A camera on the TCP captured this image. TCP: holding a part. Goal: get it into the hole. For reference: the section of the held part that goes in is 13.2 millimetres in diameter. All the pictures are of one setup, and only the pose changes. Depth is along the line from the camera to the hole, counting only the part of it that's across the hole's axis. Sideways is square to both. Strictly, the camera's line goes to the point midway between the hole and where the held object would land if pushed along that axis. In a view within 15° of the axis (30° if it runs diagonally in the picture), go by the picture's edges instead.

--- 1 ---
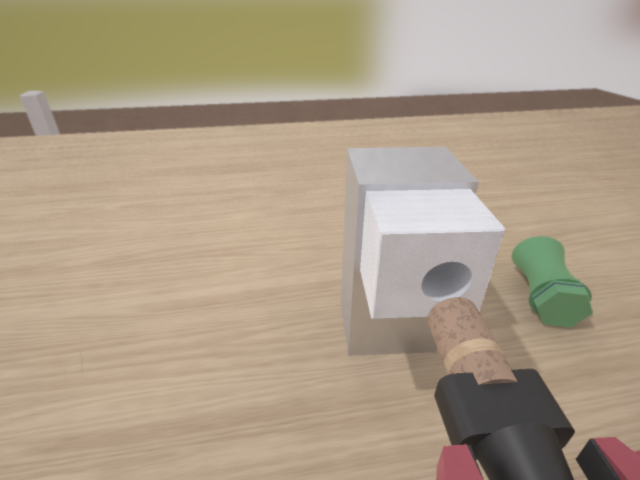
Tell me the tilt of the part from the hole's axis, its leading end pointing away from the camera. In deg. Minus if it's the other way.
-3

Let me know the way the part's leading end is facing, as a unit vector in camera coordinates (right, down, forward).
[-0.08, -0.58, 0.81]

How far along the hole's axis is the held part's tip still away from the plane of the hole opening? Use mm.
12.0 mm

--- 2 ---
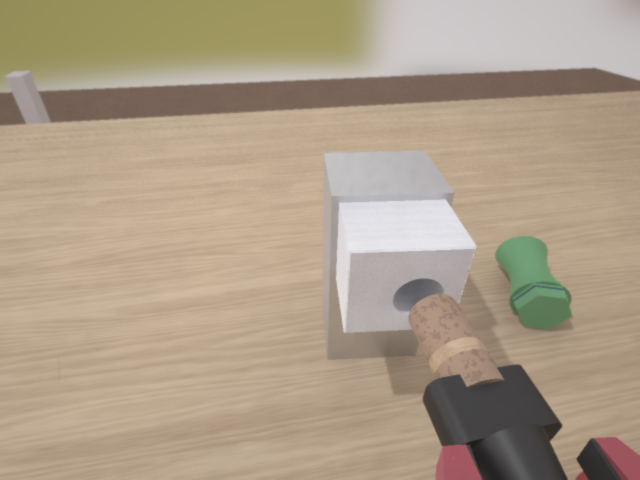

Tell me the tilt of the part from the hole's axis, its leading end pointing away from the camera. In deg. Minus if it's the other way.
-5

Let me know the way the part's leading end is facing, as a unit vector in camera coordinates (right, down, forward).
[-0.19, -0.61, 0.77]

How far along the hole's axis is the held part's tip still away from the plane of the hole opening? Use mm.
9.1 mm

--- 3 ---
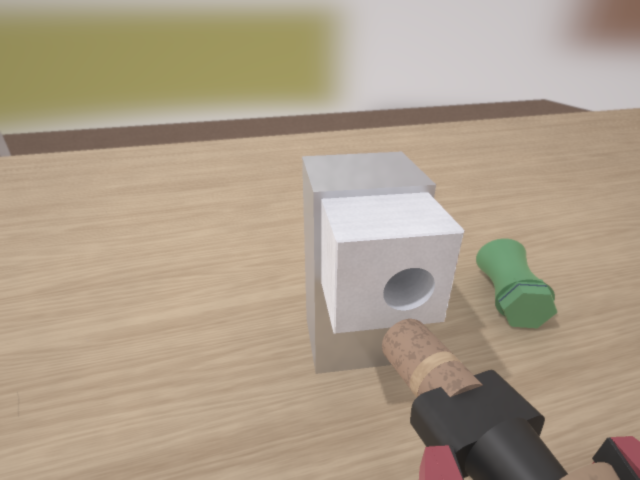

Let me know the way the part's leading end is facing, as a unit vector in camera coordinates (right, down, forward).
[-0.35, -0.40, 0.85]

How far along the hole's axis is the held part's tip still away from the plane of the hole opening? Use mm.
9.0 mm
